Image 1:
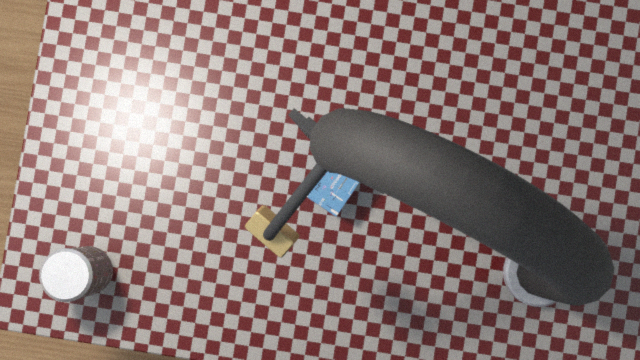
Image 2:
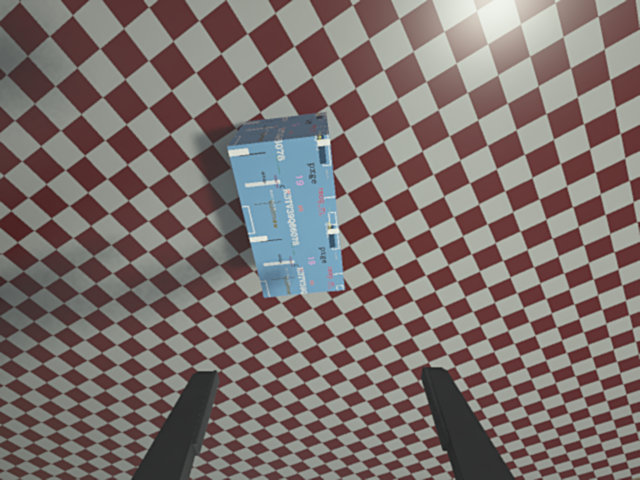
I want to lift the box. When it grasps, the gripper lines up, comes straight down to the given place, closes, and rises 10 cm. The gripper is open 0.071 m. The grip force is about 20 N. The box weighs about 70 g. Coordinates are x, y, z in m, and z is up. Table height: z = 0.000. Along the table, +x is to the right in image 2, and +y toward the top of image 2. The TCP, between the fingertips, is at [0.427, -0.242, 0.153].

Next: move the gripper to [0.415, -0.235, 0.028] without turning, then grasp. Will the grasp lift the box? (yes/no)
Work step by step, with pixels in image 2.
Open fingertips: [242, 205] and [354, 204]
Their height above the table: 0.028 m
Way in: clear.
The fingers overlap it by 0.026 m from their tips.
Width at the pads: 0.052 m
Once gripped, the pads press on it about 5° from head-on.
Weight: about 70 g
Center of mass: [294, 205], 0.003 m horizontally from the middle of where it's gripped
The pads can hold that.
Answer: yes

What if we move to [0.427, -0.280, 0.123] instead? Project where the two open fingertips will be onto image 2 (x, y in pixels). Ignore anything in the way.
[244, 377] and [394, 374]

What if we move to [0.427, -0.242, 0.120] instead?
[235, 311] and [402, 308]

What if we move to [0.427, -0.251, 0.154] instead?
[221, 395] and [418, 392]

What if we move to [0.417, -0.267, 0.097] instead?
[229, 319] and [367, 317]

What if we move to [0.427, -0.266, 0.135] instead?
[236, 379] and [402, 376]

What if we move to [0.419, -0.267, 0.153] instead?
[204, 419] and [389, 415]

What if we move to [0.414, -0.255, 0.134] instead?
[201, 358] and [373, 355]

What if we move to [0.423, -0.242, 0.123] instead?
[222, 317] and [392, 314]
